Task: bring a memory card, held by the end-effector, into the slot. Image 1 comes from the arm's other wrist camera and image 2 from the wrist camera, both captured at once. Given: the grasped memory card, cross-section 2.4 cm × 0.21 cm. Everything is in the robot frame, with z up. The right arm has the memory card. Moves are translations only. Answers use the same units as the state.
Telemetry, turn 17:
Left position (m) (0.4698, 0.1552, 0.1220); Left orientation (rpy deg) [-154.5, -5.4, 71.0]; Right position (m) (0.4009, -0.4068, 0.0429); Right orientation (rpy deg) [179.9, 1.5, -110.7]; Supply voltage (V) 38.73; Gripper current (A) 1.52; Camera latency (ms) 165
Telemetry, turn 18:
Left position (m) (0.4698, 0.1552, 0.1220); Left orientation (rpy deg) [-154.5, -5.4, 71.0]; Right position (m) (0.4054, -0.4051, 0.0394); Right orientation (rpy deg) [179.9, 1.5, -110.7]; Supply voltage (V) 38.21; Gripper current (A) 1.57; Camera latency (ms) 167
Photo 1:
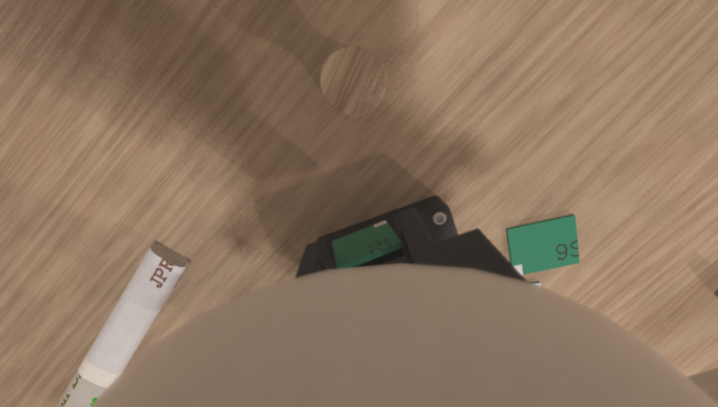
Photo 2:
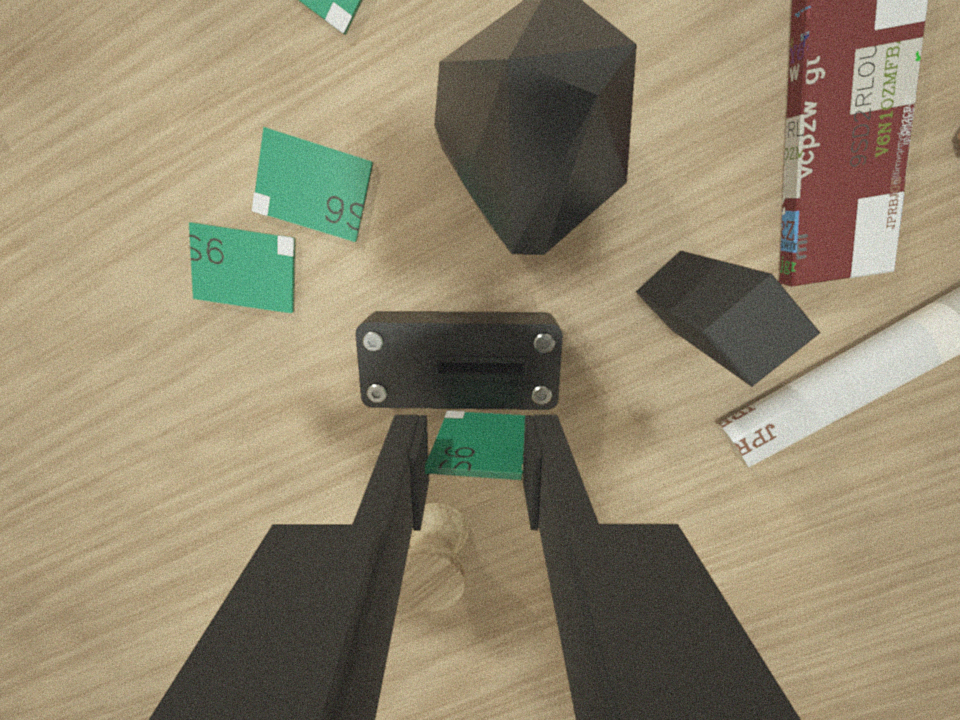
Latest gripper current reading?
1.57 A
